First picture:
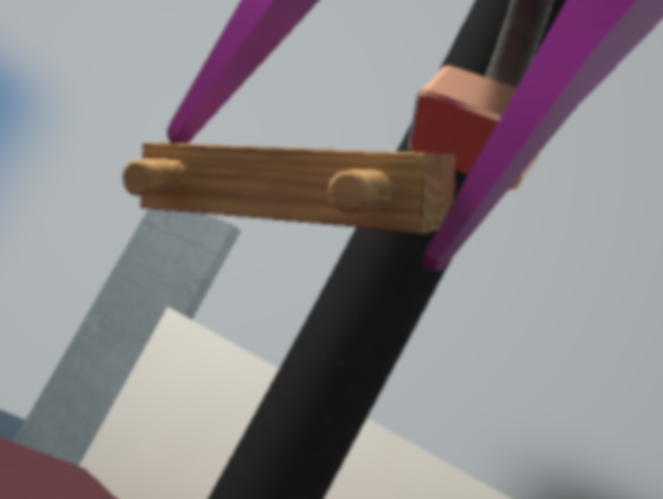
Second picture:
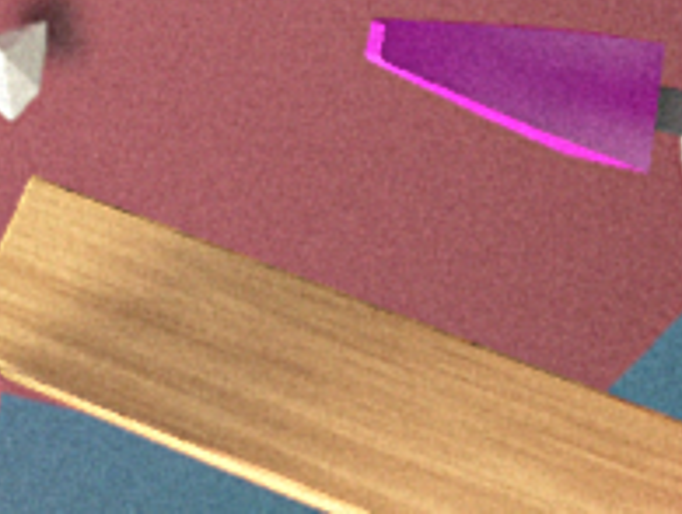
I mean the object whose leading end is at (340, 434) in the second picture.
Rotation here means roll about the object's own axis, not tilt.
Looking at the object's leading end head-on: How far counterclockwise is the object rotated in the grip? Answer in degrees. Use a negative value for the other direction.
+20
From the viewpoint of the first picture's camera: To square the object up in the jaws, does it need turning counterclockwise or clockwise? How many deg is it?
Clockwise, 20 degrees
